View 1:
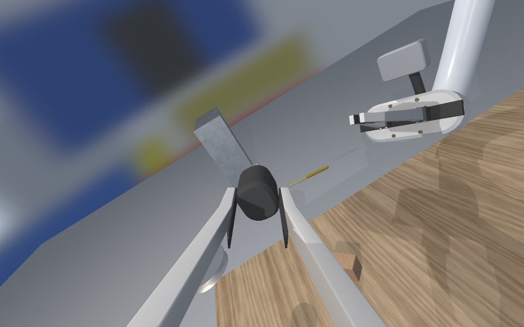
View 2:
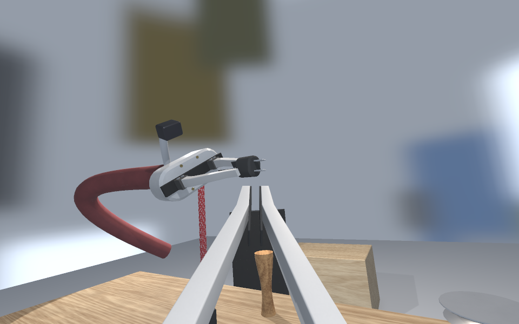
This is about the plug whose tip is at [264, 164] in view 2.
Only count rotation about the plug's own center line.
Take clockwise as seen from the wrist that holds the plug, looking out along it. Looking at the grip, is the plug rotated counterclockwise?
Yes

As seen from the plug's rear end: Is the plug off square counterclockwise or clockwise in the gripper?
Counterclockwise

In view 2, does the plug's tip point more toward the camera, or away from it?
Toward
